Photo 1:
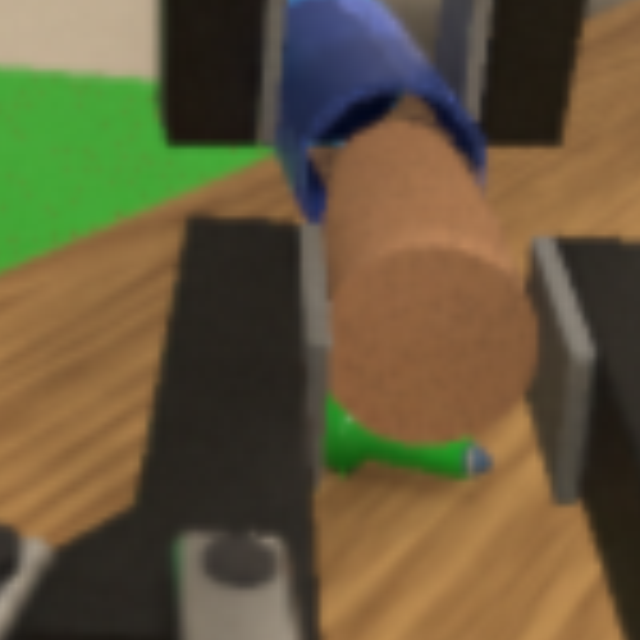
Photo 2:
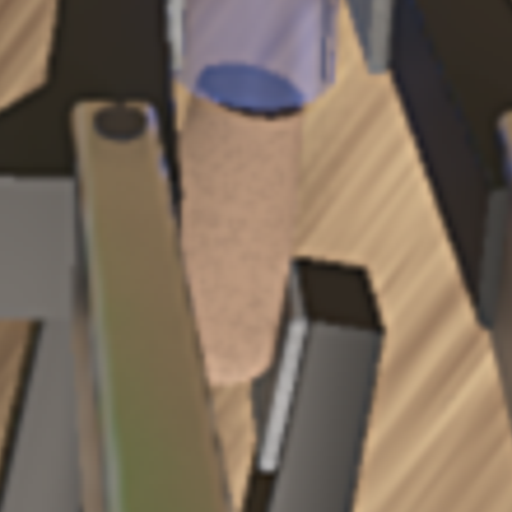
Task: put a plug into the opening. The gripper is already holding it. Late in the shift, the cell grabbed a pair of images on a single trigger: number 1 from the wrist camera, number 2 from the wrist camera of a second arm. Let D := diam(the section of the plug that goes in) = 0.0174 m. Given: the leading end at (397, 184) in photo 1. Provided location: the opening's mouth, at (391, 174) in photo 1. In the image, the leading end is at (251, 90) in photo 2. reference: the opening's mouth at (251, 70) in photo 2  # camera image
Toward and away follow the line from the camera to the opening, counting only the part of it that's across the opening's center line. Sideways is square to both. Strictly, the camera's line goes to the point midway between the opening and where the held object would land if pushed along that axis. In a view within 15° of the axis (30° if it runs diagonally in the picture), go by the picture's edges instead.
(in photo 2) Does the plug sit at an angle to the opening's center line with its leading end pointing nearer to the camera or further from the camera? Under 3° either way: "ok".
ok

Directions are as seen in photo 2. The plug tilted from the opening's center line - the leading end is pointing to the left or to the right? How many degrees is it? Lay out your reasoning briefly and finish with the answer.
Leading end at (251, 90)
30 mm back along its center line: (207, 304)
If it were straight, that would be at (242, 313)
The difference has a component of 35.5 px to the left
At about 7.97 px/mm, that's 35.5 / 7.97 = 4.5 mm
Its tail end leans asin(4.5 / 30) = 9° that way, so its leading end points to the right
=> 9° right
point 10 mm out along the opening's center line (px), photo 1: (414, 211)
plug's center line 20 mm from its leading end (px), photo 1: (414, 272)
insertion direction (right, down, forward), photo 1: [-0.12, -0.22, 0.97]
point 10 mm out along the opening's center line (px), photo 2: (249, 146)
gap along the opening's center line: 2.6 mm
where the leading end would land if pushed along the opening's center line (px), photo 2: (251, 70)
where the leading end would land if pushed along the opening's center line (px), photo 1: (391, 175)
